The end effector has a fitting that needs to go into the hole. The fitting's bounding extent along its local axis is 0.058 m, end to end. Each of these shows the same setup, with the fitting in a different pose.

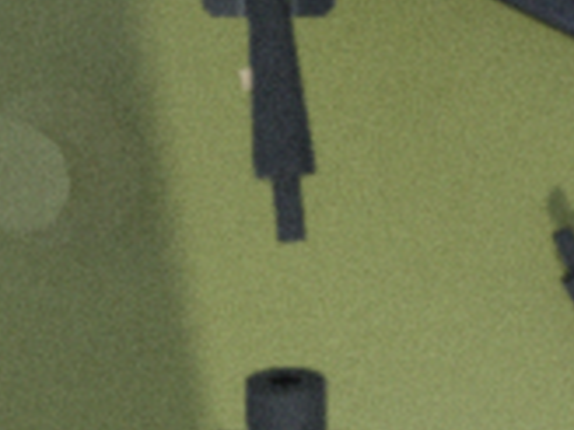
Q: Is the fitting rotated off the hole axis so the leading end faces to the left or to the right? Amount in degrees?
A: right, 4.7°
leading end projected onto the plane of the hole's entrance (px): (294, 373)
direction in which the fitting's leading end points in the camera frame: [0.10, 0.99, -0.01]

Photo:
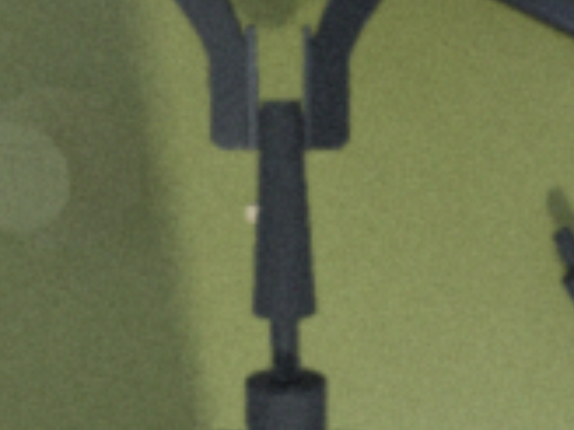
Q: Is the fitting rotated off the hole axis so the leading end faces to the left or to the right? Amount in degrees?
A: 0.0°
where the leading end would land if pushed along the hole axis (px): (285, 379)
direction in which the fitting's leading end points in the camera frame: [0.00, 0.98, 0.21]

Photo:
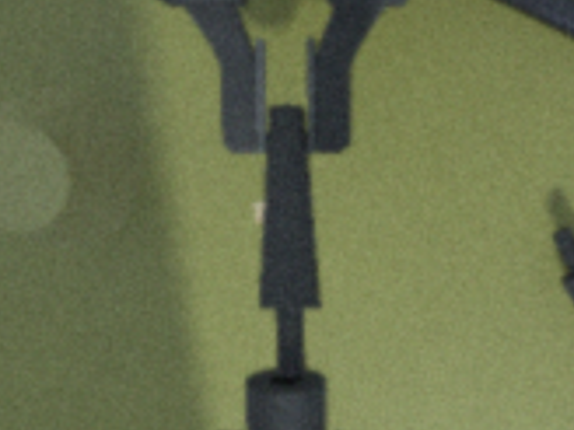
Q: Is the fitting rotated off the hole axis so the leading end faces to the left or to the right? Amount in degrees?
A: left, 0.1°
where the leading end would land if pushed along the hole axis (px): (291, 380)
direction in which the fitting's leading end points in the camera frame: [0.02, 1.00, -0.07]

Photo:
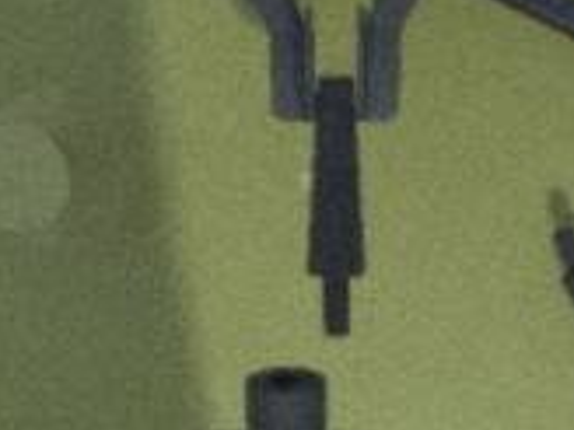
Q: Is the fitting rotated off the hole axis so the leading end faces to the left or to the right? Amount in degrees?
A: left, 0.1°
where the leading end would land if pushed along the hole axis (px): (336, 358)
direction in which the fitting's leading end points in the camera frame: [0.00, 0.98, 0.18]

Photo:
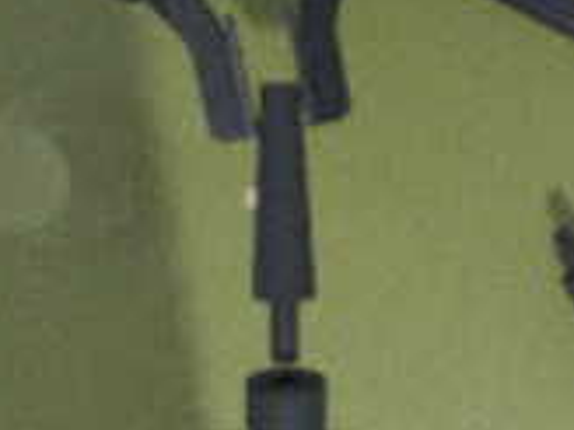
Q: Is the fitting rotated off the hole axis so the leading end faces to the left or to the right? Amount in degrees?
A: 0.0°
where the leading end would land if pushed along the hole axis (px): (285, 379)
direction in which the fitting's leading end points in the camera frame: [0.00, 0.98, 0.20]

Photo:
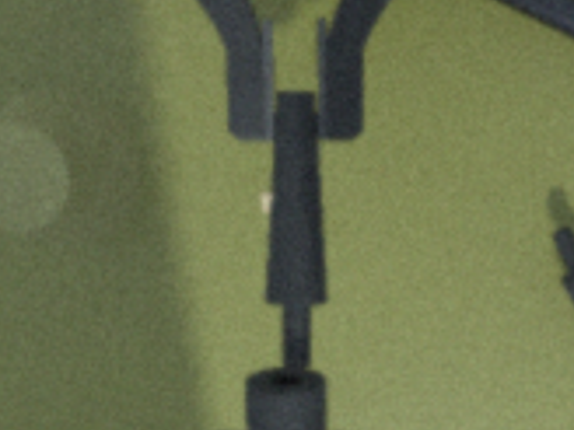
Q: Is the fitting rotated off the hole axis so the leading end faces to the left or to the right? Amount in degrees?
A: left, 0.9°
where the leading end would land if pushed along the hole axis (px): (296, 375)
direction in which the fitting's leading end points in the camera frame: [-0.01, 0.99, 0.16]

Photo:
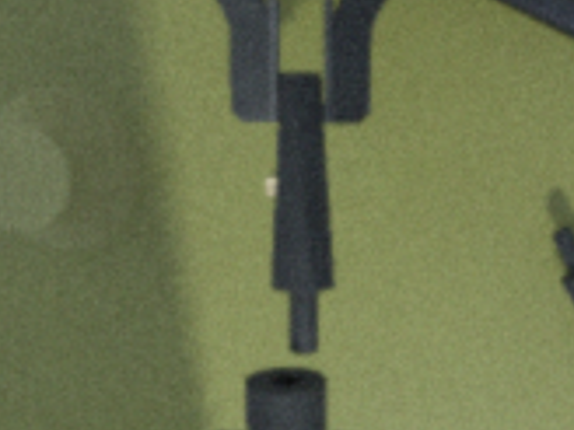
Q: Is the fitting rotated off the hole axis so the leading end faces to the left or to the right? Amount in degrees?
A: 0.0°
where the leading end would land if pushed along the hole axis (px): (304, 377)
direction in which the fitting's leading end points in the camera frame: [0.00, 0.98, 0.21]

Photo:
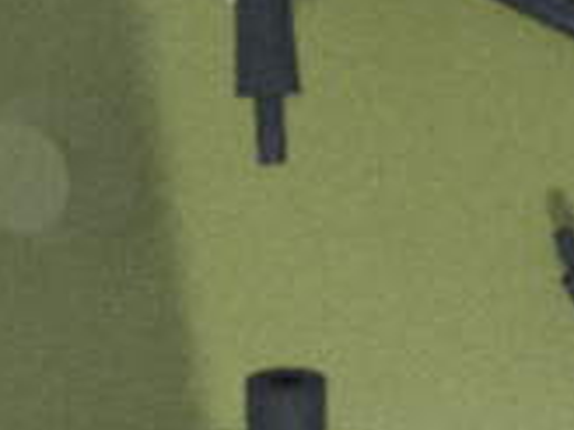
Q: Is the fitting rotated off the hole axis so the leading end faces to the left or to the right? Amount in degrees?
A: right, 2.1°
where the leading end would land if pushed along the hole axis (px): (277, 374)
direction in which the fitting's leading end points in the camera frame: [0.05, 0.99, 0.12]
